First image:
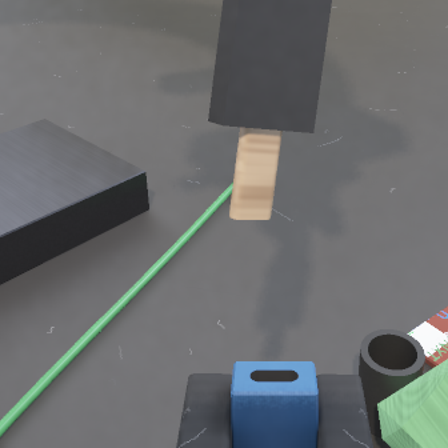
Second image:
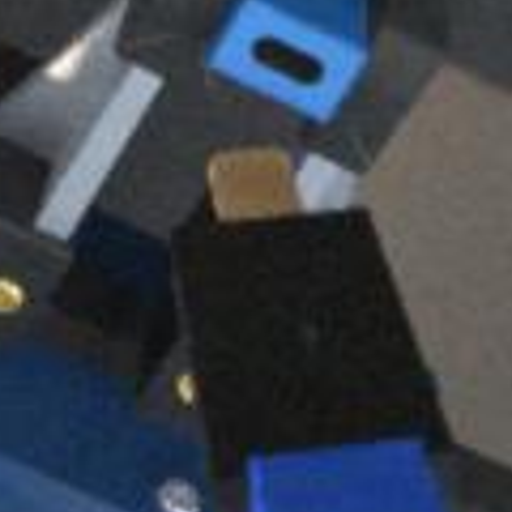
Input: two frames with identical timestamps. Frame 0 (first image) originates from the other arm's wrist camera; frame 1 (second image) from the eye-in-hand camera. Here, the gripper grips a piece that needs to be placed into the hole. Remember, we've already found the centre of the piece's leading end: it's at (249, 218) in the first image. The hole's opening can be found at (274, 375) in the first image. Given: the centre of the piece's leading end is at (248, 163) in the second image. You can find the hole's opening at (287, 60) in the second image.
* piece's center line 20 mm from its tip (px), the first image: (266, 92)
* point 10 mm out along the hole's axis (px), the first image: (273, 319)
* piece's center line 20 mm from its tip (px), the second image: (279, 279)
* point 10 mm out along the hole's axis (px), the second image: (283, 109)
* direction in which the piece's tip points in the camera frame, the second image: [-0.16, -0.31, 0.94]
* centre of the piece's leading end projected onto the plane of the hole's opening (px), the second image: (264, 28)
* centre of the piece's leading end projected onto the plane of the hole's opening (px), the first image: (251, 368)

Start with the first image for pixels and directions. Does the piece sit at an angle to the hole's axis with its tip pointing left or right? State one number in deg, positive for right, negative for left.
-8

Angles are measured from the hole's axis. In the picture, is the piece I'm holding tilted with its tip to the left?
Yes

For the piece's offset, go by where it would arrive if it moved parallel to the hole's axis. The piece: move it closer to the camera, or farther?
Closer

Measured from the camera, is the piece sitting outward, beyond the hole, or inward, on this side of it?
Outward

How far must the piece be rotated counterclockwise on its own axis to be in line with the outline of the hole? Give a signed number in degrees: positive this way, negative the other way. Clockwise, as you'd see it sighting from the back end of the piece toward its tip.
-30

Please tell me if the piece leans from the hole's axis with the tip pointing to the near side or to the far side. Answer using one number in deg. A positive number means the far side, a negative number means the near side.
-8

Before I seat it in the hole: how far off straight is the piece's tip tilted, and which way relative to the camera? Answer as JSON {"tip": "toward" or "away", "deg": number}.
{"tip": "toward", "deg": 8}

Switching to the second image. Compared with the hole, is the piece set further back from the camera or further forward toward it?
Further forward

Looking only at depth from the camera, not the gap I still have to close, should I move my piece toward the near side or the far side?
Toward the far side.
